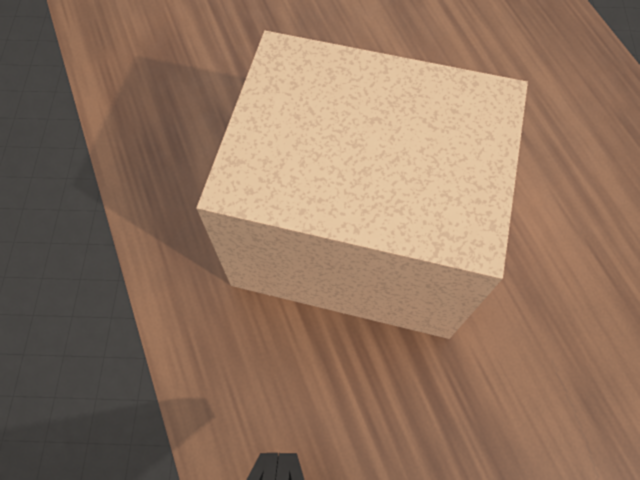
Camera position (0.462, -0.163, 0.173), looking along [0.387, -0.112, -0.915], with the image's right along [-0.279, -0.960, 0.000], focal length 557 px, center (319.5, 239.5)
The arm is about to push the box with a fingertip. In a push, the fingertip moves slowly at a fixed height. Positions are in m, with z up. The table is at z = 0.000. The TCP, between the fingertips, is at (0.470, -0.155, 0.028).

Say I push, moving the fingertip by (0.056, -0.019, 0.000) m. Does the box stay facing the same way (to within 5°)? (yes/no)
no
